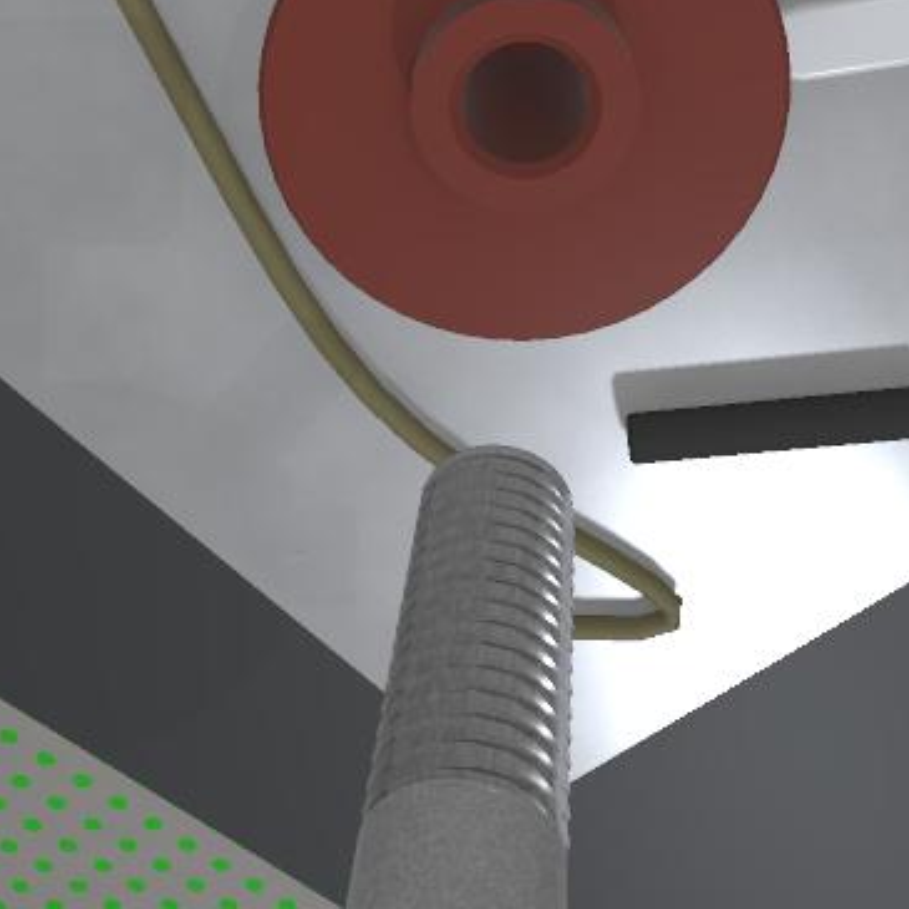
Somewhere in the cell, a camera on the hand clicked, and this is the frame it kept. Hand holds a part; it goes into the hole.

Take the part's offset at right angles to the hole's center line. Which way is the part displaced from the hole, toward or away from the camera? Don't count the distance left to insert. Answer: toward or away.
away
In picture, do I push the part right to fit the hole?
Yes
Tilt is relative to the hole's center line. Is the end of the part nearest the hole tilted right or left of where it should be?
right
